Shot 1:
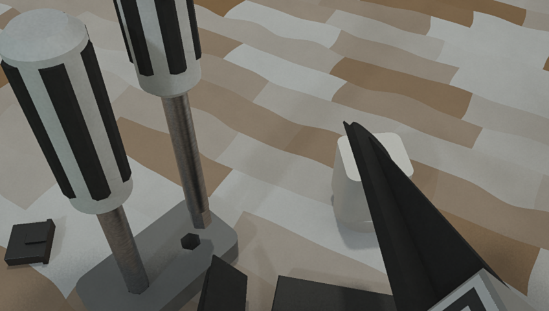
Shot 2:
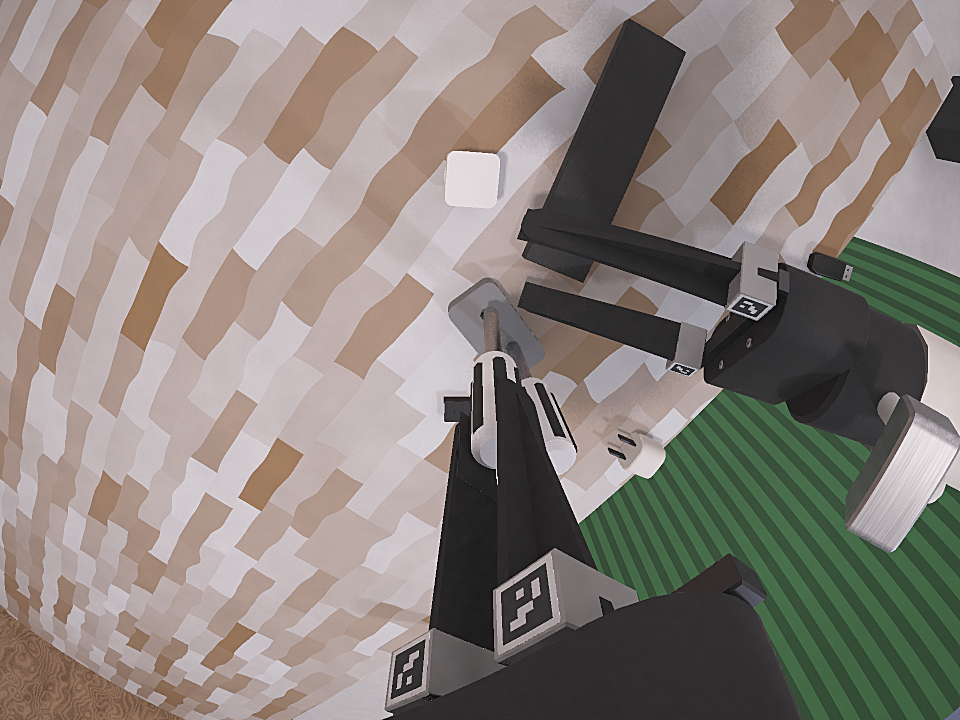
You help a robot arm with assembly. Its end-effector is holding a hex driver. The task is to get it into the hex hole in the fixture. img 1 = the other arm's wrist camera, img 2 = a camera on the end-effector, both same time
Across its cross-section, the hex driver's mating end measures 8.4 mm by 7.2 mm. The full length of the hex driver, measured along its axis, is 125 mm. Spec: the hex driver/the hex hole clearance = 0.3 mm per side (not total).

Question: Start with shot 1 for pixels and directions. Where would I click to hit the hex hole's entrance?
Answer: (190,241)

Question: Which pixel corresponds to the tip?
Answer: (201,222)

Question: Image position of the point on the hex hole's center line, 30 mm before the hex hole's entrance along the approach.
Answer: (181,196)

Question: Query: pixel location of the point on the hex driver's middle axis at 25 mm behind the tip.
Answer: (192,178)

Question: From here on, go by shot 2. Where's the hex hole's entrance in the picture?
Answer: (487,314)

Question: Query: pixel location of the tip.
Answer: (490,312)

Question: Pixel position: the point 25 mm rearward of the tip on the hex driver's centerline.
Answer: (492,330)

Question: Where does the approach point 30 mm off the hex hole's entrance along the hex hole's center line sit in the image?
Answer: (493,333)

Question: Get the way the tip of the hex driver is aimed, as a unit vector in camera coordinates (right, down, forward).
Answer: [0.00, -0.45, 0.89]

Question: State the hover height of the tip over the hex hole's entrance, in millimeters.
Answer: 12.8

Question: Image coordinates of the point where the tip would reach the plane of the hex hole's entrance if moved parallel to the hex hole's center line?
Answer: (488,305)

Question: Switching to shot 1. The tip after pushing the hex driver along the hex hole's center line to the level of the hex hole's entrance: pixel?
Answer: (204,240)

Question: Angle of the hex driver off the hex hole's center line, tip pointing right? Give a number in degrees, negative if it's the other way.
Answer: +2

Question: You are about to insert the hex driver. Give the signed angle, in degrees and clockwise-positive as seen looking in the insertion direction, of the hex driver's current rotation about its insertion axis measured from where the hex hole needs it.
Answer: -7°

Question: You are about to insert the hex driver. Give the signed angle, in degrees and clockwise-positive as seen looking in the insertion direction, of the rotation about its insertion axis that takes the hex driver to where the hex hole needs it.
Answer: +7°

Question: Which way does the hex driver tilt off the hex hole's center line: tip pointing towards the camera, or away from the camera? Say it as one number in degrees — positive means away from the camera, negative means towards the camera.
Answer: -5

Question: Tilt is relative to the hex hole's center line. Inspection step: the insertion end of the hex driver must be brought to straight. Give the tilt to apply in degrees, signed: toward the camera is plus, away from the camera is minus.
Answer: -5°

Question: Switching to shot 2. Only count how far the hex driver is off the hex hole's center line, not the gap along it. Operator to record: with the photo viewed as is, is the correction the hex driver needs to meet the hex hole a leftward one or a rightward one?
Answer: Leftward

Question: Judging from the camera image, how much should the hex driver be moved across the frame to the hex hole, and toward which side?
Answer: 2.2 mm toward the left

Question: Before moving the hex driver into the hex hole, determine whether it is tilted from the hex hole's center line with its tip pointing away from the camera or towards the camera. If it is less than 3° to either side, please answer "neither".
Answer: neither

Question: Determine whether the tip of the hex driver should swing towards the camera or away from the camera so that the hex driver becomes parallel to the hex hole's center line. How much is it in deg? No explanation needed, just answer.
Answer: 1° away

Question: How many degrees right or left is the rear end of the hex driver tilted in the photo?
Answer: 5° left.

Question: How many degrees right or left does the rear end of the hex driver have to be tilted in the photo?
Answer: 5° right.
